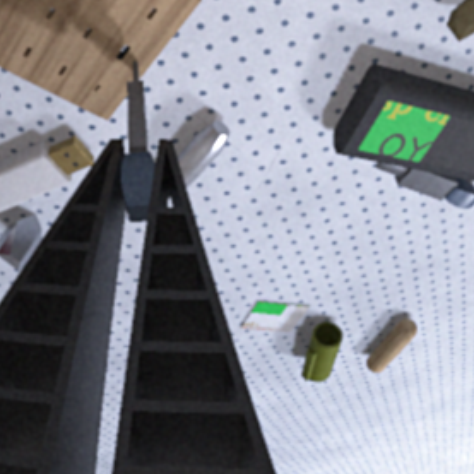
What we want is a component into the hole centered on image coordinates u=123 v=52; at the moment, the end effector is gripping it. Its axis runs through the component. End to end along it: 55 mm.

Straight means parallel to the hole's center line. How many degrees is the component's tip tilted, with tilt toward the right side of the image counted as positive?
-5°
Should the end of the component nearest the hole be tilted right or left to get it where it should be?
right
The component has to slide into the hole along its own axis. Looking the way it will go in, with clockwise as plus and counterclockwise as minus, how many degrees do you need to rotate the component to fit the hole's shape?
+36°
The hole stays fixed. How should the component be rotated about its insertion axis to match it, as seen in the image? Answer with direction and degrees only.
clockwise 36 degrees
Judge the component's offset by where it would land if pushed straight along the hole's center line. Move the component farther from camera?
No
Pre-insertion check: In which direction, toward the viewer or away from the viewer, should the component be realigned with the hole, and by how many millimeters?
Toward the viewer, 4.2 mm
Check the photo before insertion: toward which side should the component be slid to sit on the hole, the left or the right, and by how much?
The left, 4.1 mm
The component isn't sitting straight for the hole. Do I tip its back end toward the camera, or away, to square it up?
Toward
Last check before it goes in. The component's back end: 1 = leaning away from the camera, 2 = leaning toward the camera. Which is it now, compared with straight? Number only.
1
